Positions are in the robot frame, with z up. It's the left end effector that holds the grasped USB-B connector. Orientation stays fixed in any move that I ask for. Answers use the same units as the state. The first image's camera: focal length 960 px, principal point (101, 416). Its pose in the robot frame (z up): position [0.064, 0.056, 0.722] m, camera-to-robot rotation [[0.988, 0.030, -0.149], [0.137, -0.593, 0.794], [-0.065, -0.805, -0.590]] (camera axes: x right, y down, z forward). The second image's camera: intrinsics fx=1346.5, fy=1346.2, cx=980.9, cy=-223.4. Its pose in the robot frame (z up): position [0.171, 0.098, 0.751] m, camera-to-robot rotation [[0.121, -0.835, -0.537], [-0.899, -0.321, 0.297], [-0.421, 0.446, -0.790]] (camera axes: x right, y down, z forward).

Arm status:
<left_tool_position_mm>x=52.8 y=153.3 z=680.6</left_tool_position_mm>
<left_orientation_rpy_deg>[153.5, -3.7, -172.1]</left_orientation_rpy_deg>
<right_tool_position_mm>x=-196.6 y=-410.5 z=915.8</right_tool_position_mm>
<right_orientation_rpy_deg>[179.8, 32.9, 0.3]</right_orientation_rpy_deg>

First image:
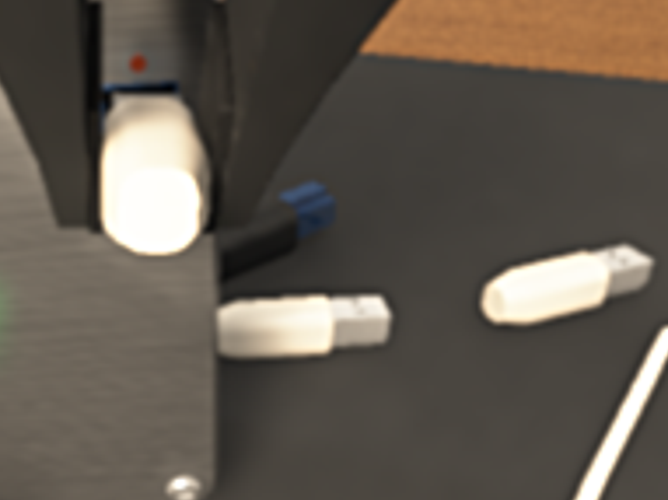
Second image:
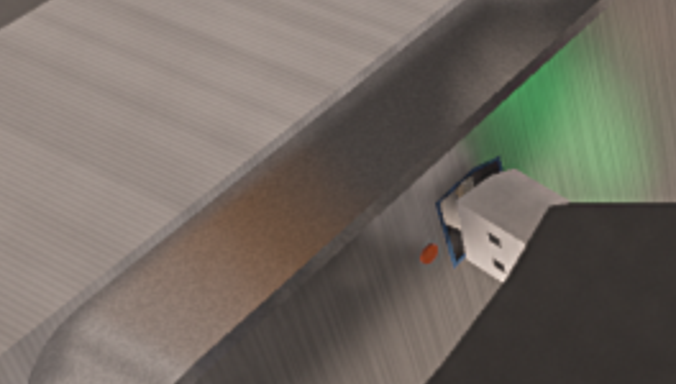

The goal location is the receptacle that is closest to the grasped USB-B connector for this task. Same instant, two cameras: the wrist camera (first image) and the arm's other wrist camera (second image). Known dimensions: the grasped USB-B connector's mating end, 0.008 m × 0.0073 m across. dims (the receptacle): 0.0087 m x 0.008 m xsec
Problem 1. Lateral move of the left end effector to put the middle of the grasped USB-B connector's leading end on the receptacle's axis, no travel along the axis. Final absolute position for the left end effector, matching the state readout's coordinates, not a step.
x=52.2 y=153.2 z=680.6

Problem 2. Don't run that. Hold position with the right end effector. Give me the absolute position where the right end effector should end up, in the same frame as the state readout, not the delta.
x=-196.6 y=-410.5 z=915.8
